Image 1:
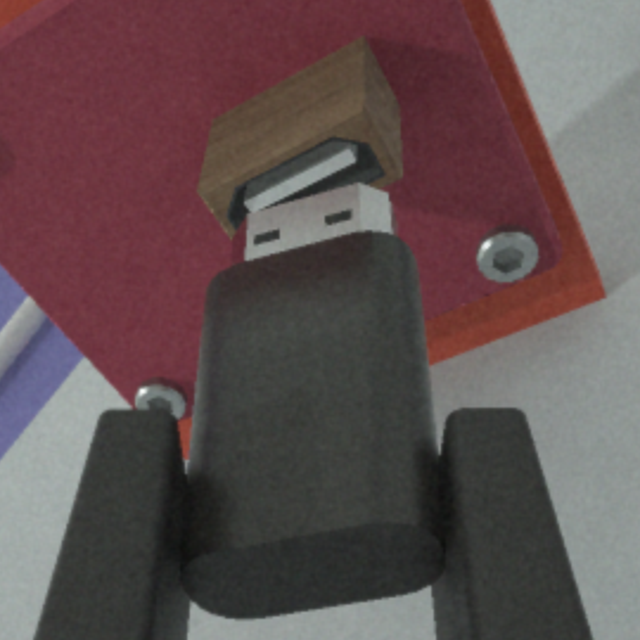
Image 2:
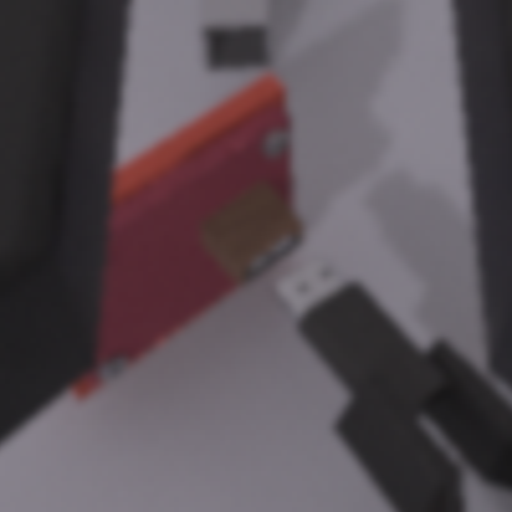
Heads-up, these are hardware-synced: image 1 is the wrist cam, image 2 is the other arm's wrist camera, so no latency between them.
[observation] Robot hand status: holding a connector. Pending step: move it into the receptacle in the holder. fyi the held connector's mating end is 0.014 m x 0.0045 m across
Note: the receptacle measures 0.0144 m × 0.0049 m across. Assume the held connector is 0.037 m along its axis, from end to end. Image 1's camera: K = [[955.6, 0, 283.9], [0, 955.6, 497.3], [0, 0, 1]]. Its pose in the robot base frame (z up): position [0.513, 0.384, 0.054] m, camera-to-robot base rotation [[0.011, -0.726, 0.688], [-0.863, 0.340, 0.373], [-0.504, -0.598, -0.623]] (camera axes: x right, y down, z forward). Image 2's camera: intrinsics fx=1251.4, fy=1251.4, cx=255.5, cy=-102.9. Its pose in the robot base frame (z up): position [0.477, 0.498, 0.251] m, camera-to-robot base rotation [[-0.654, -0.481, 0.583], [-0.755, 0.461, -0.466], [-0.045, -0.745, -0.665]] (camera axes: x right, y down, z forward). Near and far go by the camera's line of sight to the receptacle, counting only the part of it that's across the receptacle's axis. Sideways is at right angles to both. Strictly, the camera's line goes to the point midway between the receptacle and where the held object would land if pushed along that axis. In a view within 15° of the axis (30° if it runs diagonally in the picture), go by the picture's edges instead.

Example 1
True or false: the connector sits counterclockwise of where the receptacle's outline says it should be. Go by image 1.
False.
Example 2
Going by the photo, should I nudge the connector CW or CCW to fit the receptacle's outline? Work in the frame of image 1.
Nudge it 12° CCW.
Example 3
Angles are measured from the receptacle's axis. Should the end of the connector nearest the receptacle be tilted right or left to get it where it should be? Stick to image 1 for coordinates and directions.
right
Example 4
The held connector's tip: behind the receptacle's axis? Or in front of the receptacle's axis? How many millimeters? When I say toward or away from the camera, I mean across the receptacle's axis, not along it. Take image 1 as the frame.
1.0 mm in front
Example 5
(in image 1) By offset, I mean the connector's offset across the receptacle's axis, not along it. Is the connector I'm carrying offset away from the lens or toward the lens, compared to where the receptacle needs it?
It's offset toward the lens.
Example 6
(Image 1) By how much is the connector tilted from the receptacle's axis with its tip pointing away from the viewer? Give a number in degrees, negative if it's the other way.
-4
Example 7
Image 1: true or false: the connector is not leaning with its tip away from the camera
true
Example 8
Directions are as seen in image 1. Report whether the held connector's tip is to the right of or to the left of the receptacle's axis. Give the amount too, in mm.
1.3 mm right
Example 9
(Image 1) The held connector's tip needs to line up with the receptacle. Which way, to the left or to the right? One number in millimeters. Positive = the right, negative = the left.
-1.3
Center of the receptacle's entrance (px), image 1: [298, 186]
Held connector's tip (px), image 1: [310, 218]
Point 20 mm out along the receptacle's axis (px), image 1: [286, 322]
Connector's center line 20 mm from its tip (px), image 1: [310, 383]
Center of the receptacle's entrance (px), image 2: [273, 255]
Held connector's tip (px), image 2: [299, 272]
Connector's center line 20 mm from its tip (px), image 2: [362, 344]
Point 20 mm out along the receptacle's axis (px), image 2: [334, 322]
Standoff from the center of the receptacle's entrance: 6.7 mm
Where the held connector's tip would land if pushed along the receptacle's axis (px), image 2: [279, 251]
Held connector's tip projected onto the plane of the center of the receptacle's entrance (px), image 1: [313, 178]
